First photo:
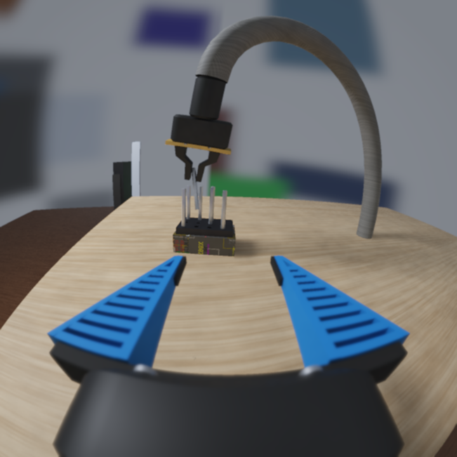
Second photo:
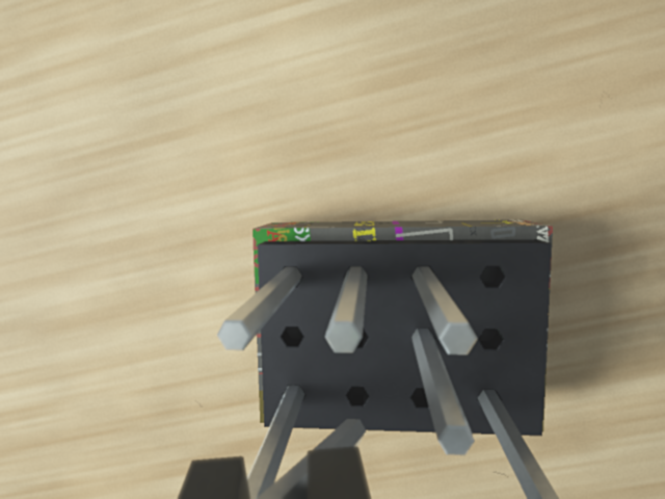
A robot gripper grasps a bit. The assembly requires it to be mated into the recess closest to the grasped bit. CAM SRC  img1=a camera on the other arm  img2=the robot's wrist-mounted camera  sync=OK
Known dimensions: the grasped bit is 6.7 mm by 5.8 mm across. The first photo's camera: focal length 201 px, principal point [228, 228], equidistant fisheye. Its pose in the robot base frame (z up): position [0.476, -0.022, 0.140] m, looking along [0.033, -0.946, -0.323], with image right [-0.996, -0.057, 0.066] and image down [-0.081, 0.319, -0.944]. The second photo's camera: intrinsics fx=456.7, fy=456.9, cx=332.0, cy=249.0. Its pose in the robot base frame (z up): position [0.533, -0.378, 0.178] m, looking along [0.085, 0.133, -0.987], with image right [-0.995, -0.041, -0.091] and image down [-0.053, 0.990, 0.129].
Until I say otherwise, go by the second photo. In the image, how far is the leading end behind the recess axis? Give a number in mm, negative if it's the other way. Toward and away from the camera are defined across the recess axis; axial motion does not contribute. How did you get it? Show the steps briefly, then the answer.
The second photo: leading end at [353, 430], recess at [357, 396]
The first photo: leading end at [197, 209], recess at [196, 226]
Let g be the gap along the axis, d the offset away from the second photo's camera, and s the offset to the right in the second photo
s ≈ -0.2 mm
In the second photo it looks 8.4 mm out along the axis: 0.43 g + 0.9 d = 8.4
In the first photo it looks 25.7 mm out along the axis: 0.95 g - 0.31 d - 0.07 s = 25.7
Solving: g = 26.0 mm, d = -3.1 mm
So: -3.1
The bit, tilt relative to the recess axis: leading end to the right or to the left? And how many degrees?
11 deg right
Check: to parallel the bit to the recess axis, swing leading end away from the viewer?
no
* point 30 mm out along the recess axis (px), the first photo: [196, 207]
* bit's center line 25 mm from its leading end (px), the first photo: [195, 193]
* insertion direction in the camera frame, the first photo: [-0.07, 0.94, 0.32]
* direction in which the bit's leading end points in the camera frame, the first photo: [0.10, 0.99, 0.04]
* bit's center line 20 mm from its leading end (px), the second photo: [334, 450]
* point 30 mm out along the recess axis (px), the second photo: [352, 449]
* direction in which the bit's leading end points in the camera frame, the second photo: [0.25, 0.16, 0.95]
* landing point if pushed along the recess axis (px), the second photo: [357, 387]
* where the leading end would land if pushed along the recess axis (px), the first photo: [196, 225]
